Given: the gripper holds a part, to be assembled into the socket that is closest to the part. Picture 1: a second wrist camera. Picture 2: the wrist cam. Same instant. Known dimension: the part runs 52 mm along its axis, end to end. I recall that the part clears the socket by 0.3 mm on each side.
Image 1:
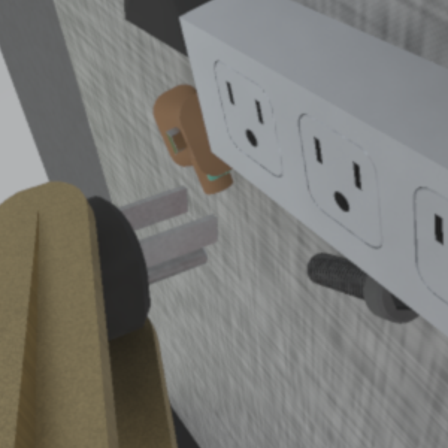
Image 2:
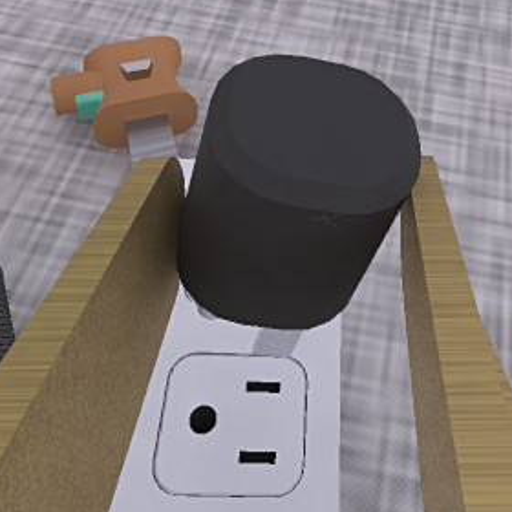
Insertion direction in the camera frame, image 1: [0.87, -0.47, 0.16]
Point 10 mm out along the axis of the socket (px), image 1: (301, 203)

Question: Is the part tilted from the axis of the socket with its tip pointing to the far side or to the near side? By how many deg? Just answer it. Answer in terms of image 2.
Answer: 0 degrees
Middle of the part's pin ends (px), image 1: (202, 231)

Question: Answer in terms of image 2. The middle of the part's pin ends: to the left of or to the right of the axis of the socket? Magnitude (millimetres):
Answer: Right, 1.9 mm

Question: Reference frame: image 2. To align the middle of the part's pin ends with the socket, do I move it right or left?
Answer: Left
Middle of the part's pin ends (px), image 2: (244, 312)
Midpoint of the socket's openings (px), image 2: (233, 420)
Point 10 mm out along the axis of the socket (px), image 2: (233, 399)
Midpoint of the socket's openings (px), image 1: (339, 181)
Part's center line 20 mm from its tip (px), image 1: (118, 262)
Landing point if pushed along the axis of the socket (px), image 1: (320, 164)

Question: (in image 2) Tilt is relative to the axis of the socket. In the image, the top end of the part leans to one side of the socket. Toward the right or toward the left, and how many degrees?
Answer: Toward the right, 11°

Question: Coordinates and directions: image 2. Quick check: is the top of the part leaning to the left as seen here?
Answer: No.
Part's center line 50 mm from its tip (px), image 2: (318, 126)

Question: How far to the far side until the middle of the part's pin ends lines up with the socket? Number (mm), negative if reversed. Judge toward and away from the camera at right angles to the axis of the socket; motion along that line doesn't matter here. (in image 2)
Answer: -5.9

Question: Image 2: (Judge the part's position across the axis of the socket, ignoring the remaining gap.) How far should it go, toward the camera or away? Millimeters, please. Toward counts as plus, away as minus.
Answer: +5.9 mm
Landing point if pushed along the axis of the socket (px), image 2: (243, 387)
